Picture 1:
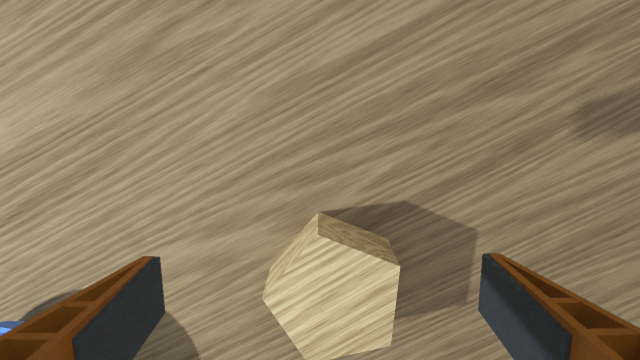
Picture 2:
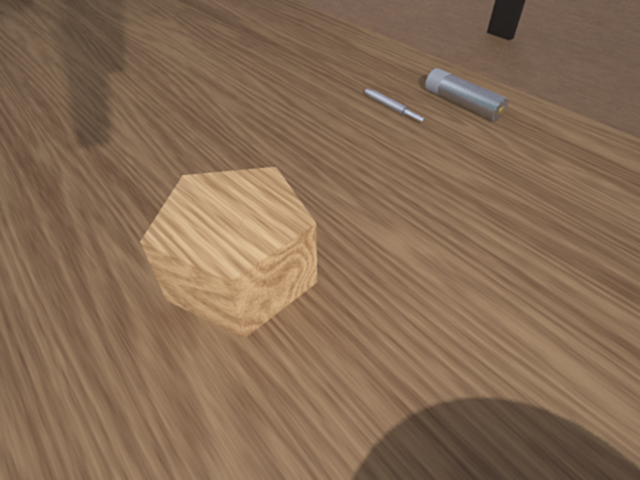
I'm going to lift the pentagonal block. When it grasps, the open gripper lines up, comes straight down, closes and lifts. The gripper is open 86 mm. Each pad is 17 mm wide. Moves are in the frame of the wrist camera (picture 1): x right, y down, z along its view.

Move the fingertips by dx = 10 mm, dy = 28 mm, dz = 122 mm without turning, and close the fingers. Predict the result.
It's held firmly, and lifts cleanly.

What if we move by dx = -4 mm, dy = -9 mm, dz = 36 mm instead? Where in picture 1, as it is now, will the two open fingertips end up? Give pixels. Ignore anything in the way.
(190, 233) and (430, 231)

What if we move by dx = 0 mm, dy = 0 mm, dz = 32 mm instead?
(198, 261) and (444, 259)

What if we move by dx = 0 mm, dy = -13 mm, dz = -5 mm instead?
(156, 238) and (486, 235)

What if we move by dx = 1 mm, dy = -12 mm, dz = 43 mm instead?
(210, 222) and (439, 221)
